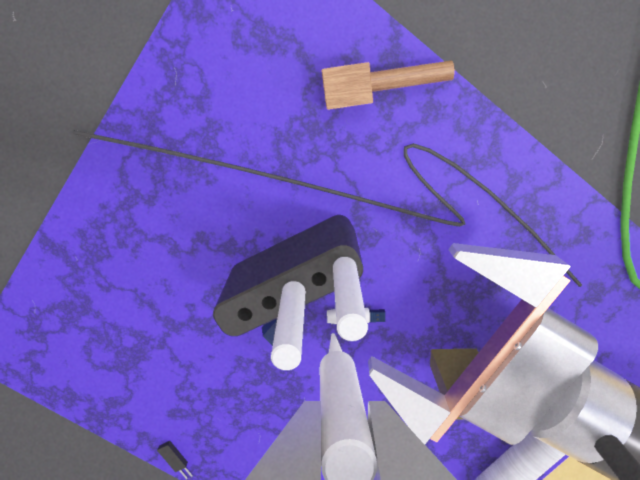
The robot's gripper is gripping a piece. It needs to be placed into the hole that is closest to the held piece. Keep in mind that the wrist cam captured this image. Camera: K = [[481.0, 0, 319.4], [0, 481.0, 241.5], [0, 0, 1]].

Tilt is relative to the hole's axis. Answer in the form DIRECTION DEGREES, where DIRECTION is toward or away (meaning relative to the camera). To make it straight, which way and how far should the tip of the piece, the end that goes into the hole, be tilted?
toward 15

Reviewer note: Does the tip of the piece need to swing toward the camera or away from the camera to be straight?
The tip needs to swing 15° toward the camera.

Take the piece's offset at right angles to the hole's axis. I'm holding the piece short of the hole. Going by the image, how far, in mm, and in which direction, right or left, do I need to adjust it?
6.8 mm, left

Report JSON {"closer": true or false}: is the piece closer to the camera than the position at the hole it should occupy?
{"closer": false}
